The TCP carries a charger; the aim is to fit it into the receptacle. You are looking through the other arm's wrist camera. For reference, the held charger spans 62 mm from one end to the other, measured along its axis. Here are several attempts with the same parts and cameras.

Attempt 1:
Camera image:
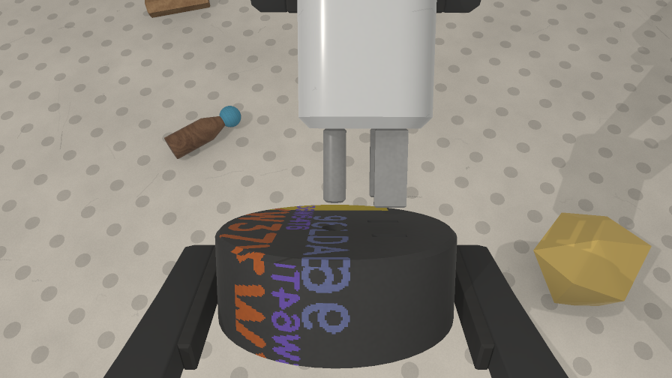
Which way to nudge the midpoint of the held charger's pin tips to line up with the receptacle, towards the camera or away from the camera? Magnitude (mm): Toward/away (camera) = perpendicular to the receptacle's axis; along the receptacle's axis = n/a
0.0 mm

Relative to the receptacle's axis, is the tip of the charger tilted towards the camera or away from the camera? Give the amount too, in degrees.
0 deg

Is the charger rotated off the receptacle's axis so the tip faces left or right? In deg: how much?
0 deg

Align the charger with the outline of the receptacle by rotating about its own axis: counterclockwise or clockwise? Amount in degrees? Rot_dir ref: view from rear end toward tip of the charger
0 deg
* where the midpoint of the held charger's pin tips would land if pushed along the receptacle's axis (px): (361, 227)
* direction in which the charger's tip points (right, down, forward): [0.00, 0.99, 0.15]
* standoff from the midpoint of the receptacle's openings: 5.7 mm

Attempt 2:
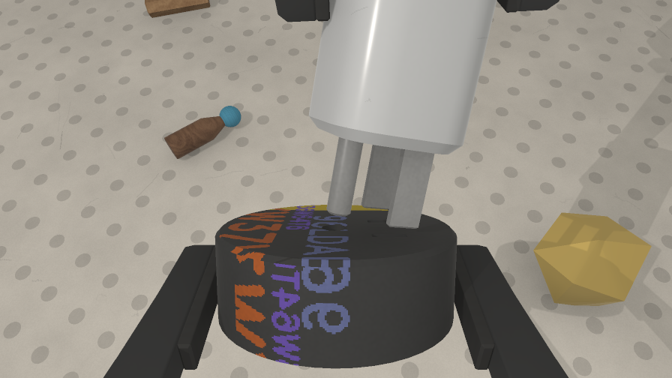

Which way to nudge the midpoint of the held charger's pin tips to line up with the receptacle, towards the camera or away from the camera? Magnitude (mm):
away, 4.8 mm

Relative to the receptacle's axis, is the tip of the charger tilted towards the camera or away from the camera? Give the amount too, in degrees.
away, 3 deg

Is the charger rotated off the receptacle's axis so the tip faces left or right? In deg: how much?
left, 10 deg

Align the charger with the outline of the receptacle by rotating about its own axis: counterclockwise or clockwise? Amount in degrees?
clockwise, 20 deg
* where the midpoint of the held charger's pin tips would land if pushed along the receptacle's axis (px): (364, 233)
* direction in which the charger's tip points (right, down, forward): [-0.17, 0.96, 0.20]
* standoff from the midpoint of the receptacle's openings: 3.7 mm

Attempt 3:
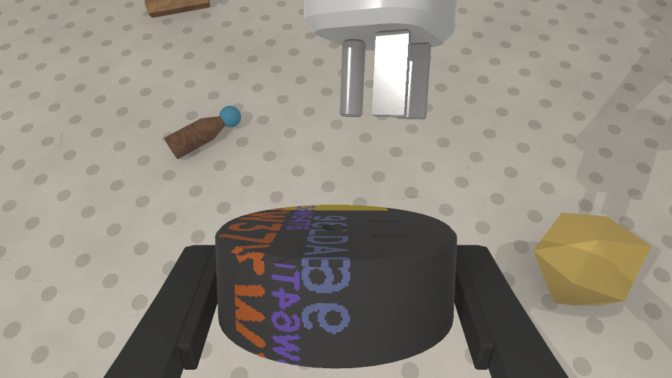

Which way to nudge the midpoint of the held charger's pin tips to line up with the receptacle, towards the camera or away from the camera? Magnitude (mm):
away, 0.5 mm

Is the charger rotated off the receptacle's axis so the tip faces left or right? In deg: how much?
left, 2 deg

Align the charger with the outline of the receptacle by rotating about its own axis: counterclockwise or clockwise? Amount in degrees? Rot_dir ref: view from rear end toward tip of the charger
counterclockwise, 28 deg
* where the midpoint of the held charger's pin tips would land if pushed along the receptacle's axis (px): (374, 228)
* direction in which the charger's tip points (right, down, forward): [-0.04, 0.99, 0.15]
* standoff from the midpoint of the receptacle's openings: 23.3 mm

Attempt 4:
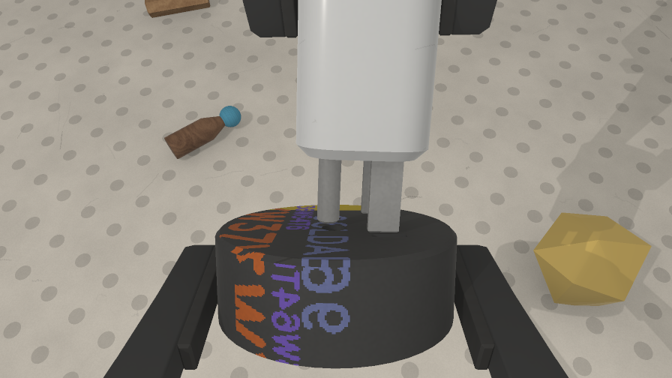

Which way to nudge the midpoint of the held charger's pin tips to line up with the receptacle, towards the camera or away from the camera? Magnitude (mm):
towards, 1.6 mm

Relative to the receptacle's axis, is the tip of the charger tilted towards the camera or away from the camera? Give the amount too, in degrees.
away, 5 deg

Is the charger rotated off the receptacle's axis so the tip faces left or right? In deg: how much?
left, 2 deg

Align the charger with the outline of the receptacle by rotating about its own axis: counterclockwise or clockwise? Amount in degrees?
clockwise, 3 deg
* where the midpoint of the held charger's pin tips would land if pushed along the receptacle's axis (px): (354, 226)
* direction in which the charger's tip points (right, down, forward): [-0.04, 0.97, 0.23]
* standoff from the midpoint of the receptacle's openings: 1.0 mm

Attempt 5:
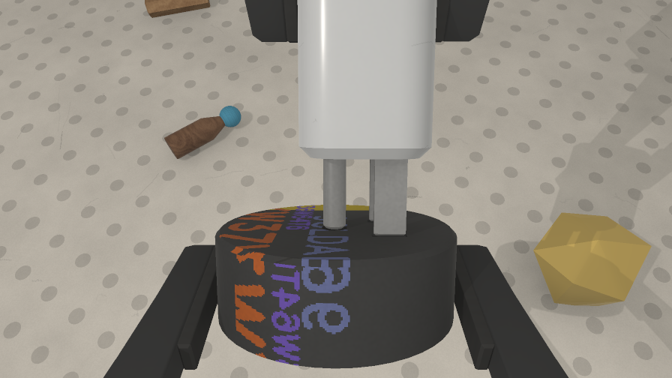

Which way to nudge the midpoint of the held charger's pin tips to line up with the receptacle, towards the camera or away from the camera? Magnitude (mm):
0.0 mm

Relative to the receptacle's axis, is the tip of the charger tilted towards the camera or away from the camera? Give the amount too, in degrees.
0 deg

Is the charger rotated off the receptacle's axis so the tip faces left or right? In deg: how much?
0 deg

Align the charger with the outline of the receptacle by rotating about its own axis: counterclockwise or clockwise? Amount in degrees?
0 deg
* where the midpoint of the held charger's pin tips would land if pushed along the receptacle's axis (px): (362, 227)
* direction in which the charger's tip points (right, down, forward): [0.00, 0.99, 0.15]
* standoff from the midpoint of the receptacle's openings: 0.1 mm

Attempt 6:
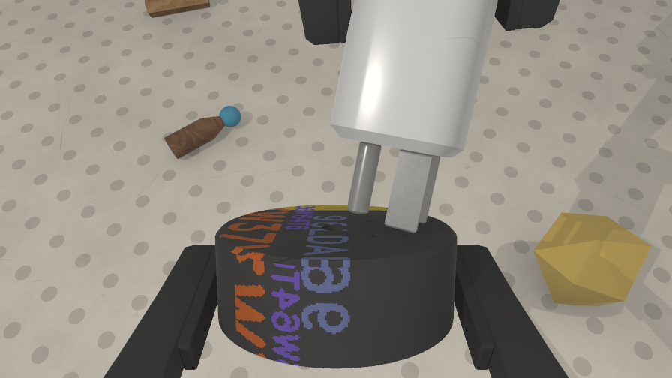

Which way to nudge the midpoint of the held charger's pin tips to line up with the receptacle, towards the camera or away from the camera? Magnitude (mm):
towards, 0.6 mm

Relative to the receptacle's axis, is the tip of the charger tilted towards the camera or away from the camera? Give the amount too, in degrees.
towards, 1 deg

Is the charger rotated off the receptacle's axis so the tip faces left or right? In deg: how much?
left, 10 deg

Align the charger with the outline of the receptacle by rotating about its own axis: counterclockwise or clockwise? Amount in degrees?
counterclockwise, 20 deg
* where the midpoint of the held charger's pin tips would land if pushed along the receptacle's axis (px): (382, 227)
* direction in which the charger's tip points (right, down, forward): [-0.18, 0.97, 0.13]
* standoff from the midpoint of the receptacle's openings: 2.0 mm

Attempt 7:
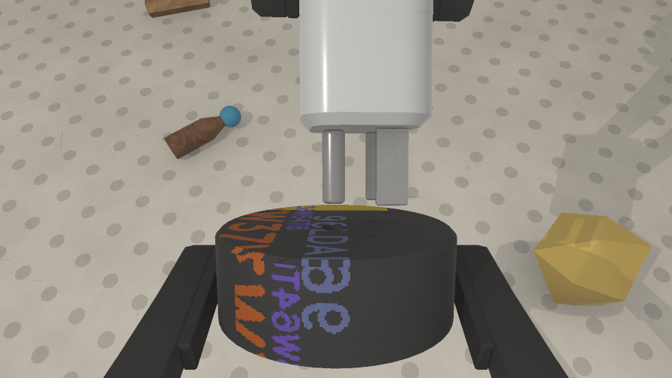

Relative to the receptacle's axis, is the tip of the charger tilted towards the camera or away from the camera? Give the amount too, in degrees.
towards, 5 deg

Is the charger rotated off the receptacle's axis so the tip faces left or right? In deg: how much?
right, 1 deg

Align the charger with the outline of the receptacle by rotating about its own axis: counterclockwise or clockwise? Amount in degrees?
clockwise, 5 deg
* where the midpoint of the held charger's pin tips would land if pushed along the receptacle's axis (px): (361, 227)
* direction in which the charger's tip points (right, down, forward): [0.00, 1.00, 0.06]
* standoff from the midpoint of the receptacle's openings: 5.4 mm

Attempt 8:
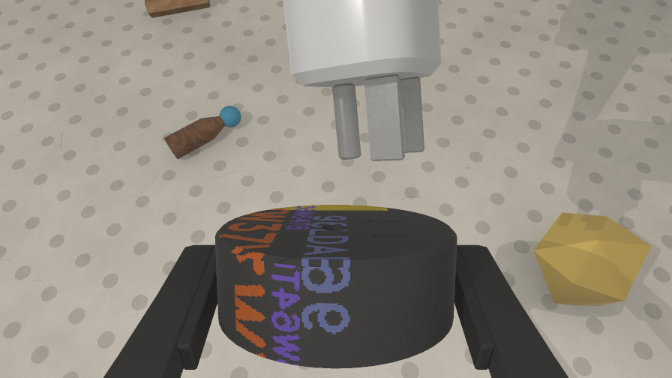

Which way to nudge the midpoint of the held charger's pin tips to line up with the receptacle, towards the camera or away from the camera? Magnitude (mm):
away, 1.0 mm

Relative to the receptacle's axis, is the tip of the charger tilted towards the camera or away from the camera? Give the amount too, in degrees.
away, 2 deg

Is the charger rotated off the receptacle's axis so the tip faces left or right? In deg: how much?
right, 6 deg

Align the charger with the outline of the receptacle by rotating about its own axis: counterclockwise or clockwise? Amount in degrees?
counterclockwise, 28 deg
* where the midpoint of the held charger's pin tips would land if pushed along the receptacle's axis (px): (374, 229)
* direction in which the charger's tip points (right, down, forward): [0.10, 0.98, 0.17]
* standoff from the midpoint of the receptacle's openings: 15.2 mm
